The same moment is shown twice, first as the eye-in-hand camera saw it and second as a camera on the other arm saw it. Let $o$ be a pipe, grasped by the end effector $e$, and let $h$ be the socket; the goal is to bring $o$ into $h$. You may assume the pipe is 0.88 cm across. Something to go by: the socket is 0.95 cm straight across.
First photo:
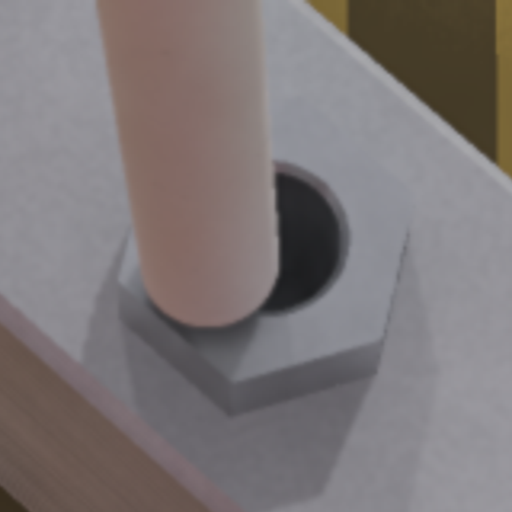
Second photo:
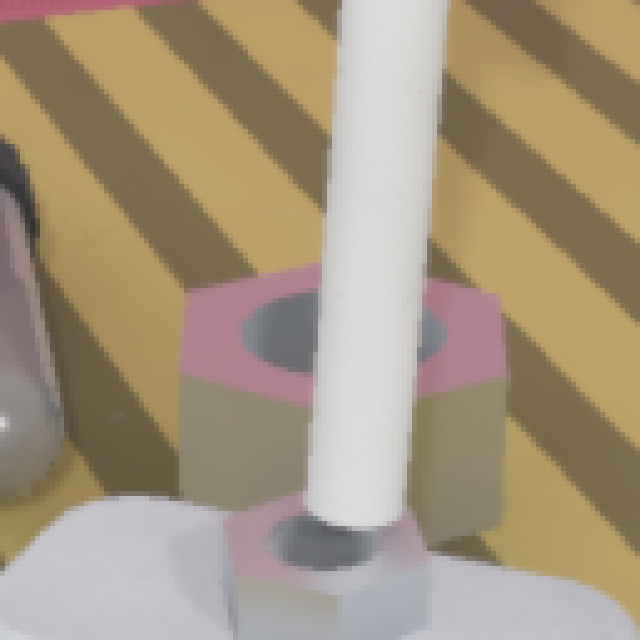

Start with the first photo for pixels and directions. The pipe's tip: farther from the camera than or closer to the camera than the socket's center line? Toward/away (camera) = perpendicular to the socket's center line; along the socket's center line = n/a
closer
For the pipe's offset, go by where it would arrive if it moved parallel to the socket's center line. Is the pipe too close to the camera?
Yes.
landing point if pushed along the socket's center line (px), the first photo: (208, 271)
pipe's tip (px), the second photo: (354, 504)
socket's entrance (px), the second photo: (324, 540)
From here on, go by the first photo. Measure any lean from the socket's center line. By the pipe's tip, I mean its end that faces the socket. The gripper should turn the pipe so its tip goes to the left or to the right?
So the tip goes to the left.
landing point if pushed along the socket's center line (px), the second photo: (354, 522)
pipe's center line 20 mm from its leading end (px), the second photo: (371, 299)
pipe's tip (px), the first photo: (209, 260)
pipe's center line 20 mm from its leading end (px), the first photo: (194, 132)
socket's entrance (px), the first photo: (267, 238)
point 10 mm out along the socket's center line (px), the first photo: (272, 176)
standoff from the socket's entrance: 2 mm
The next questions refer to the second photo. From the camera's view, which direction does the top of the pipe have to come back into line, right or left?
Left
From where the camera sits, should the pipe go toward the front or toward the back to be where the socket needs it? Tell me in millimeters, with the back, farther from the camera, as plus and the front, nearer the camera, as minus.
-3 mm
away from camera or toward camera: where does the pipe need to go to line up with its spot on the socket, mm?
toward camera, 3 mm
